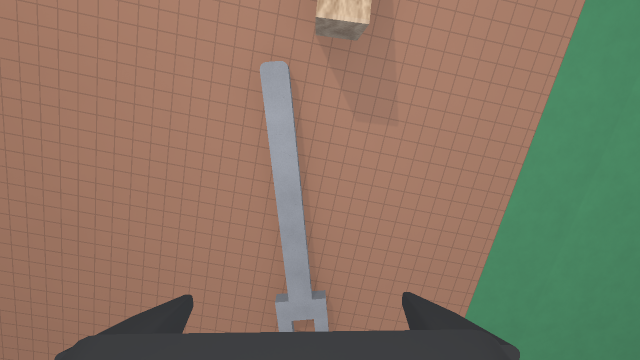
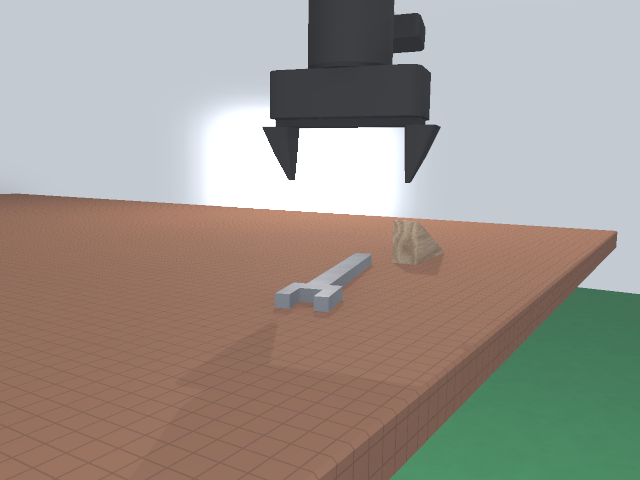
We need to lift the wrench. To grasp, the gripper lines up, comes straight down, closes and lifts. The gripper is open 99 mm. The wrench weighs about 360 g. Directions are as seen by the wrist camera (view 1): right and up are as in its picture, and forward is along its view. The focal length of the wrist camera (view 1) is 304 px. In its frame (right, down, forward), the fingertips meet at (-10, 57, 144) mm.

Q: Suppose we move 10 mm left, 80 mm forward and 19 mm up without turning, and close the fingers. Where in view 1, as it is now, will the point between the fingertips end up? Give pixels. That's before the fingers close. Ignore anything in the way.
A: (292, 231)

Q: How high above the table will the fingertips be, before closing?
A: 6 mm

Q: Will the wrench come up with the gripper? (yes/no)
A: yes
